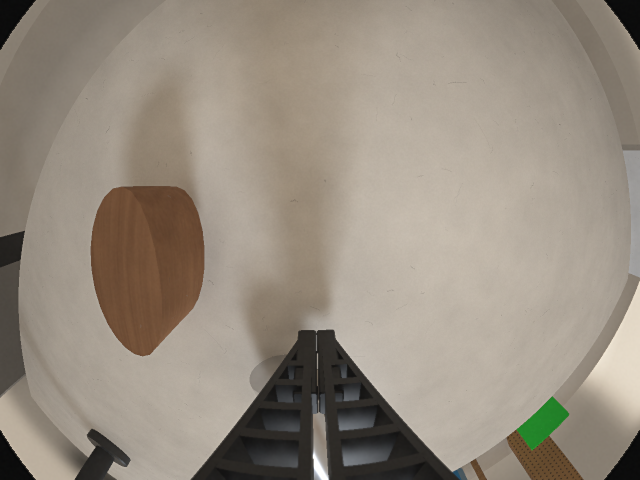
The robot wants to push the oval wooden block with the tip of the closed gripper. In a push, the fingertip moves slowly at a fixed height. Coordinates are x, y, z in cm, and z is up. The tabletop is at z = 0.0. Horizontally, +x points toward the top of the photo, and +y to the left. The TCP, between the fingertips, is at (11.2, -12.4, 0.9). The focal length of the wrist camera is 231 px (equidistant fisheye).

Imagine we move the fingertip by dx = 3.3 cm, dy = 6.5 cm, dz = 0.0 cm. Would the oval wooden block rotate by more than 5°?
No.

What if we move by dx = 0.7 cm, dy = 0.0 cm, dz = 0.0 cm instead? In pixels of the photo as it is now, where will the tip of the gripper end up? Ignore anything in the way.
(316, 328)

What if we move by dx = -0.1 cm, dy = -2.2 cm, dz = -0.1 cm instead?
(362, 340)

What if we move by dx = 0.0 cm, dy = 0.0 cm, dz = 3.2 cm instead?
(318, 392)

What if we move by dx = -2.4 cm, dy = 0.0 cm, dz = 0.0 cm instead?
(317, 375)

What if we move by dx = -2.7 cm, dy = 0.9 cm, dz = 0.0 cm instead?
(300, 379)

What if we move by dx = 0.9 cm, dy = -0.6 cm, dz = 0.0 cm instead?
(329, 324)
